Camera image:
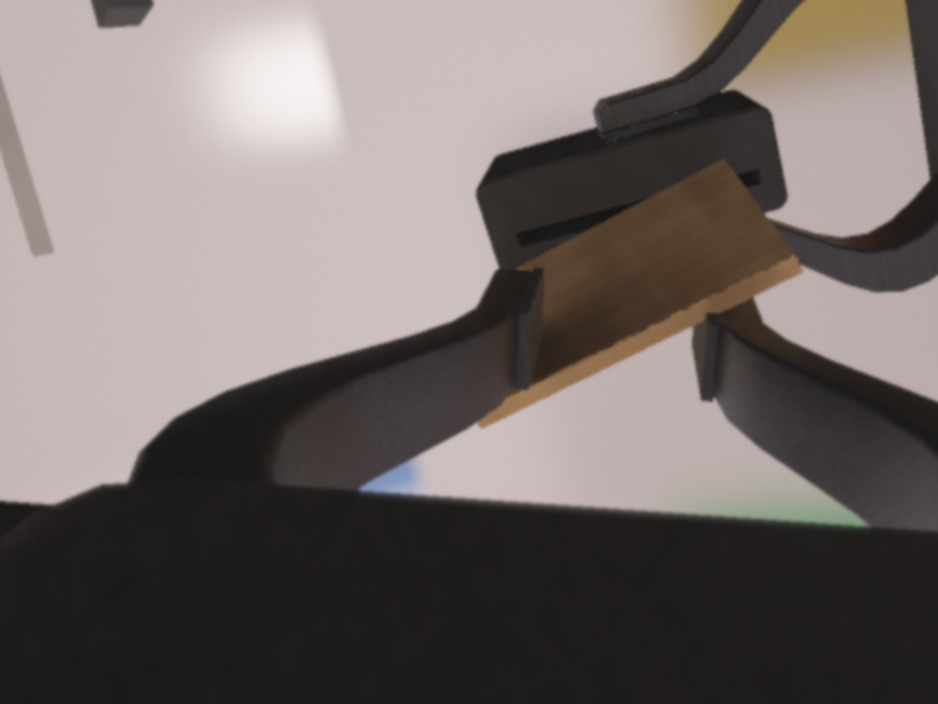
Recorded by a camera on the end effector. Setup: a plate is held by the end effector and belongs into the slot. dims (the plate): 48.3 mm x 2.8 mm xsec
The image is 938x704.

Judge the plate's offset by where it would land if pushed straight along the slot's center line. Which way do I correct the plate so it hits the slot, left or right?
right
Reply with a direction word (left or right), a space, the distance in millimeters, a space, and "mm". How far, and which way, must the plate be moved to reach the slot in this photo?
right 5 mm
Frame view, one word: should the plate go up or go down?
up
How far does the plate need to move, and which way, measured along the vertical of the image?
3 mm toward the top
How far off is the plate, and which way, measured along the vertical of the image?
3 mm toward the bottom
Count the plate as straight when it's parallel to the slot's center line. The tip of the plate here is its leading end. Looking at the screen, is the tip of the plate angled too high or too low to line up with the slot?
Too high
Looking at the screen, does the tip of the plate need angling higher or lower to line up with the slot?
Lower
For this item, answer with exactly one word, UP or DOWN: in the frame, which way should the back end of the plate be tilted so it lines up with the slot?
UP
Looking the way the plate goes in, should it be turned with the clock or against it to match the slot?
With it
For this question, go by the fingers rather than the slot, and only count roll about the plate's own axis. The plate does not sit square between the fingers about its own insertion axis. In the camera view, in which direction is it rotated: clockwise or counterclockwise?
Counterclockwise
